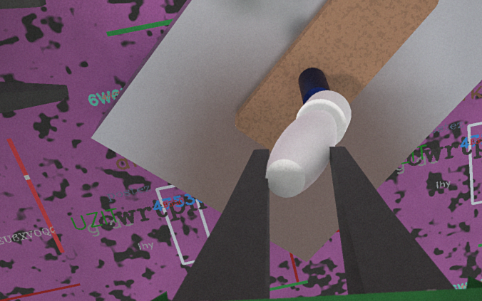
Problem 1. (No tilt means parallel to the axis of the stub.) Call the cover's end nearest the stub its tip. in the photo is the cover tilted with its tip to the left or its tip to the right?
right

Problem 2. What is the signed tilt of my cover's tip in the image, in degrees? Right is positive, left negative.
12°

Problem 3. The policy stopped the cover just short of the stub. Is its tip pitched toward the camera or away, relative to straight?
Its tip is pitched away from the camera.

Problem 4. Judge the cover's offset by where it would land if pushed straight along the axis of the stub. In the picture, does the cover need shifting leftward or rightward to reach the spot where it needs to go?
It needs shifting leftward.

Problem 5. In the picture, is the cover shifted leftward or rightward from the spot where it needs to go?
It's shifted rightward.

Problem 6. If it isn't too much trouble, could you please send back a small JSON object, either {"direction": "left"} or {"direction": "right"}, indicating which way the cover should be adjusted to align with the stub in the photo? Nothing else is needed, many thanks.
{"direction": "left"}

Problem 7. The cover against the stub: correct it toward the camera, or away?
away

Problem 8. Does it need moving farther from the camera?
Yes.

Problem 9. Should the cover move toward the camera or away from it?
away
